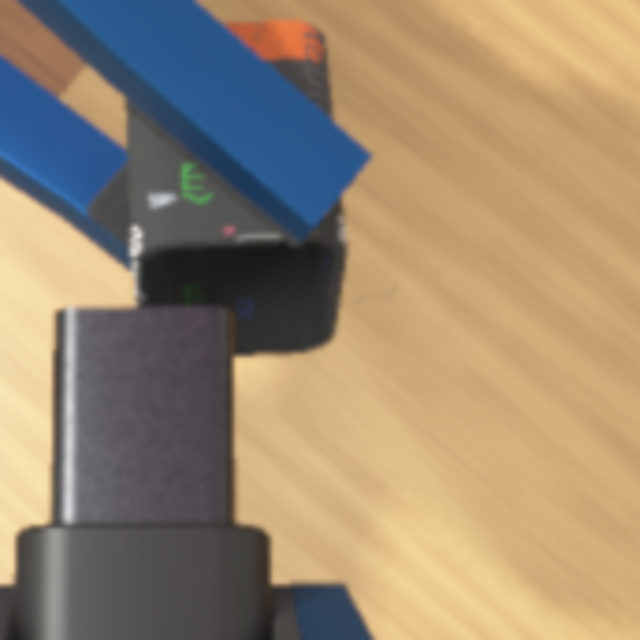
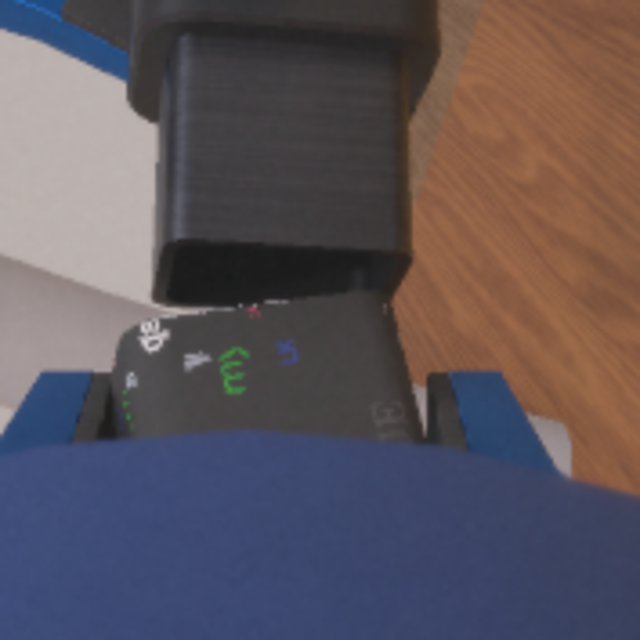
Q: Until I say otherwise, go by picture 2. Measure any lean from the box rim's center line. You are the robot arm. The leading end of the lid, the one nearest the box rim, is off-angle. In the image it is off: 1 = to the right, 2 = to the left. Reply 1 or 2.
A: 2
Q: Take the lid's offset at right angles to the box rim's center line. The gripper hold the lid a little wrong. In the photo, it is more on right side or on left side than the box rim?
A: Left side
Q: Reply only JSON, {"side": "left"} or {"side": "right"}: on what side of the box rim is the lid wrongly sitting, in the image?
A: {"side": "left"}
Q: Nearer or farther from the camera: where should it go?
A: nearer
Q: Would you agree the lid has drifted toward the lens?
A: No
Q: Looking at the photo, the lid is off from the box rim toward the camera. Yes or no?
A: No
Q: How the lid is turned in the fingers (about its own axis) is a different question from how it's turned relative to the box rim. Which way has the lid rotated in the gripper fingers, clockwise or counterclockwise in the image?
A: Clockwise
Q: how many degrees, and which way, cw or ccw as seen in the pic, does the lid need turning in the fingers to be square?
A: 10° ccw
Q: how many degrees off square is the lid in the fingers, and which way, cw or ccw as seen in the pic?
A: 10° cw
